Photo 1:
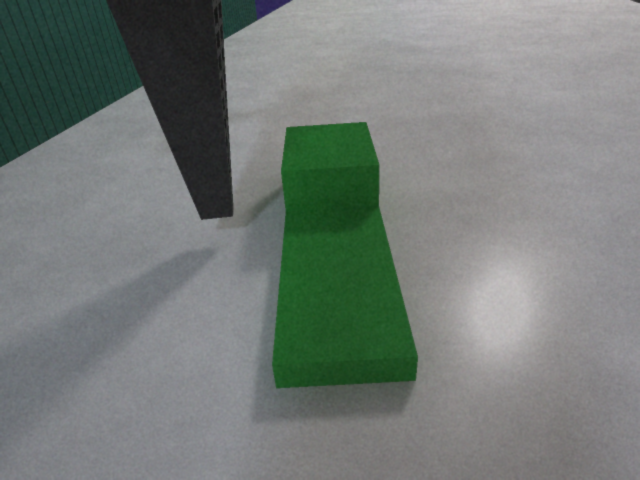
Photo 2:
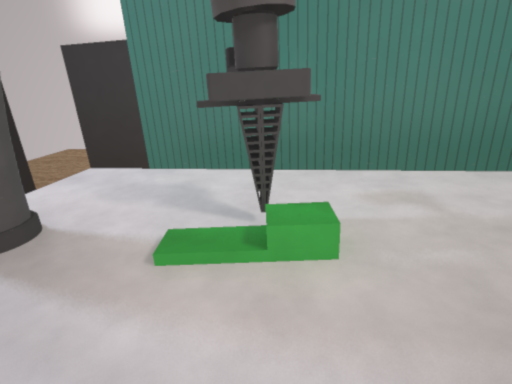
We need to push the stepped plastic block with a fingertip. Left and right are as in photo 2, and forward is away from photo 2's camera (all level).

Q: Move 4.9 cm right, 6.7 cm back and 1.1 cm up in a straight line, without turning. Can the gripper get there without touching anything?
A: No
